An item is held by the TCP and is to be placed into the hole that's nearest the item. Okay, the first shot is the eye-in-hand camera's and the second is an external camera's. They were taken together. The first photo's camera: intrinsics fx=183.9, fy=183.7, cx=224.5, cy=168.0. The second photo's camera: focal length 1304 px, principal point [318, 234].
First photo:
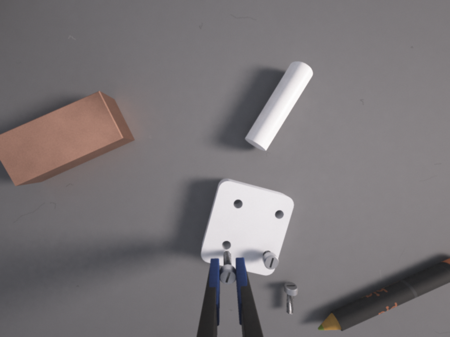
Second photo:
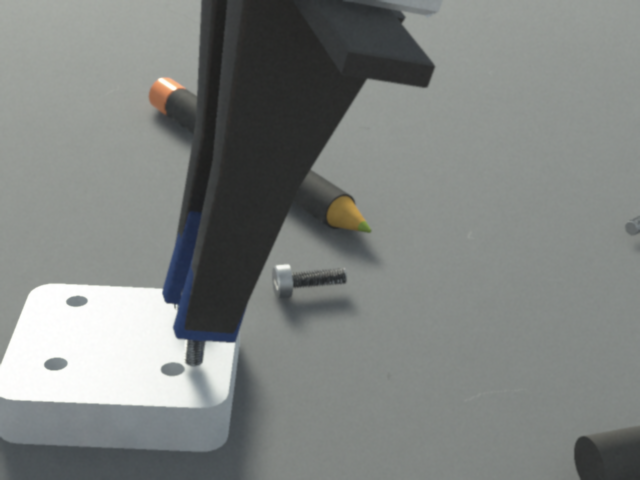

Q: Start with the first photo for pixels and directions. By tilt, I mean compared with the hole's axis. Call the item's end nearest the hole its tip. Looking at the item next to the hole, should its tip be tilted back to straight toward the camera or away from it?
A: Its tip should be tilted back away from the camera.
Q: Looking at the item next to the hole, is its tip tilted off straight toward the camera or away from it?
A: Its tip is tilted off toward the camera.
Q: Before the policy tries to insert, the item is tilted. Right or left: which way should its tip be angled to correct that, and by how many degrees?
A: Left, 3.9 degrees
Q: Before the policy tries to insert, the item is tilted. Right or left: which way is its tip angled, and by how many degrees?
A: Right, 3.9 degrees
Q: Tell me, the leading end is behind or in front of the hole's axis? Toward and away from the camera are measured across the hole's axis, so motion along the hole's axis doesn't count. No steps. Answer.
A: Behind
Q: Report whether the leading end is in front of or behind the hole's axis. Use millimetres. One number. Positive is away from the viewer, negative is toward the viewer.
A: 6.3
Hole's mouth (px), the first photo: [226, 245]
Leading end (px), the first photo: [227, 253]
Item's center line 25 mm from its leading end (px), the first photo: [227, 277]
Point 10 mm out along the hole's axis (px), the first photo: [227, 251]
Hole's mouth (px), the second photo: [172, 369]
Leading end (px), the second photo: [193, 361]
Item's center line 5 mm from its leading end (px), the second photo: [194, 347]
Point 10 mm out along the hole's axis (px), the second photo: [172, 341]
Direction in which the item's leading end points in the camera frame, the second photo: [-0.14, 0.85, 0.52]
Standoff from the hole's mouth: 1.7 mm
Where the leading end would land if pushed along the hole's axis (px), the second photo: [193, 365]
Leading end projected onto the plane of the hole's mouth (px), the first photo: [227, 252]
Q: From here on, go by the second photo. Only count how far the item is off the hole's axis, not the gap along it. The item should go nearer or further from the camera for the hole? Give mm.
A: Nearer, 1.4 mm.
